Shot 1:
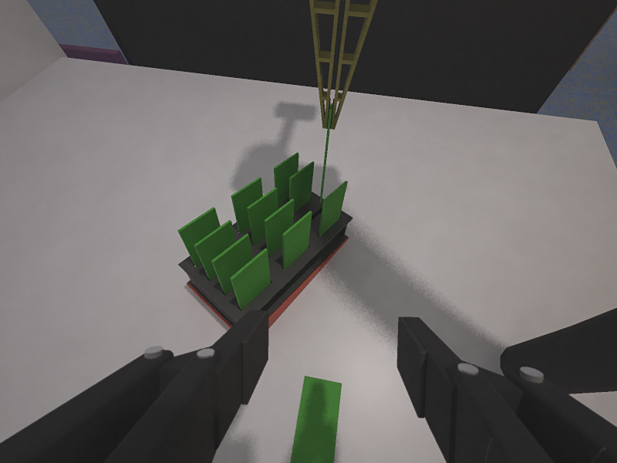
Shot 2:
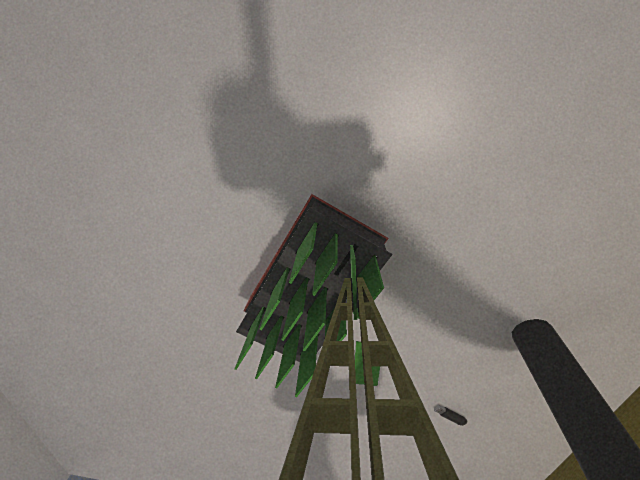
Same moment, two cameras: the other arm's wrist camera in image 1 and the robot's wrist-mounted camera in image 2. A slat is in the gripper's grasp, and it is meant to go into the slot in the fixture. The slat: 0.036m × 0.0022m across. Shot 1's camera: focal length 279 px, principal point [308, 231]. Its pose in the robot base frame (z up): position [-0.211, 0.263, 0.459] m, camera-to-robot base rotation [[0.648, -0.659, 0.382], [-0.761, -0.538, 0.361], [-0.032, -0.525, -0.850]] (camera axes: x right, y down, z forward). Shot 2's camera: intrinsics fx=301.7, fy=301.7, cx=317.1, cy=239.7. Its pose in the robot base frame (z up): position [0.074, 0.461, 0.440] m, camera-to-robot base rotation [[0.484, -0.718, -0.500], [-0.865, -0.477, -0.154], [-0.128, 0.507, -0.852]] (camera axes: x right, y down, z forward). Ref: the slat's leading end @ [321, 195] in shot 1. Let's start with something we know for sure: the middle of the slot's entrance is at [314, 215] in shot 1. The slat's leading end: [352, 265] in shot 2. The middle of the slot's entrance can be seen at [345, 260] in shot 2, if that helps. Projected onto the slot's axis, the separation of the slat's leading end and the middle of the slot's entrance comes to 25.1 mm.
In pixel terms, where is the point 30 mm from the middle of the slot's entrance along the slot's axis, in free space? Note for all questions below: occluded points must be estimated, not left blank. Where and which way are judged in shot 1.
[316, 196]
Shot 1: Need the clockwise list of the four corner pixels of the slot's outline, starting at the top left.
[302, 224], [323, 205], [325, 207], [304, 225]
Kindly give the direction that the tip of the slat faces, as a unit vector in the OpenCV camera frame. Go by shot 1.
[-0.07, 0.84, 0.54]
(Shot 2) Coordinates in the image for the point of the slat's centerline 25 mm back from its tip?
[352, 270]
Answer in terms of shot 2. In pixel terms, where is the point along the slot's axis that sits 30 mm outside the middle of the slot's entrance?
[346, 276]
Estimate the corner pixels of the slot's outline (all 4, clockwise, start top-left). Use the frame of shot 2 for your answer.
[354, 244], [358, 246], [337, 276], [333, 274]
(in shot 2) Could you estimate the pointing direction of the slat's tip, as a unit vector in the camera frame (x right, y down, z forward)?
[0.10, -0.07, 0.99]
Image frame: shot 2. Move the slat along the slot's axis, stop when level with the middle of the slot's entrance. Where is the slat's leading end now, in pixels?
[350, 253]
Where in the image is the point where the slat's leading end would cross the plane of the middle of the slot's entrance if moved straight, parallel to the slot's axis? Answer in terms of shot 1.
[319, 211]
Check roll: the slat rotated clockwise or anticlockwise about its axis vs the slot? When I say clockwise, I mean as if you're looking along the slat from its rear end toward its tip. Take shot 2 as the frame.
Anticlockwise
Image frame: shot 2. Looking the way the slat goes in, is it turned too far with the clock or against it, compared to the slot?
Against it
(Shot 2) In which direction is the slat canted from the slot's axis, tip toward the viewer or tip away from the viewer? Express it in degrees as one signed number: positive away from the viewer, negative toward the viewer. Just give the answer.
19
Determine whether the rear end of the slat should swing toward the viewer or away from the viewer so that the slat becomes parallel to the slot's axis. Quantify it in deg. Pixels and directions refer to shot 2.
Away, 19°
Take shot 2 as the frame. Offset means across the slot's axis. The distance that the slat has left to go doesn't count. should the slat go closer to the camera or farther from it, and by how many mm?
farther from the camera, 7.6 mm
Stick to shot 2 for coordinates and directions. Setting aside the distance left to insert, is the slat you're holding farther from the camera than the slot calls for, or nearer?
Nearer
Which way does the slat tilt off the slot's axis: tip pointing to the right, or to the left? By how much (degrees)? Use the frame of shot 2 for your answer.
0°
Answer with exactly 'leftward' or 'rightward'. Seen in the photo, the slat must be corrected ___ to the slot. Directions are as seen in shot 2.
leftward
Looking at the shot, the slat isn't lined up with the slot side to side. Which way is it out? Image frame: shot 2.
Right
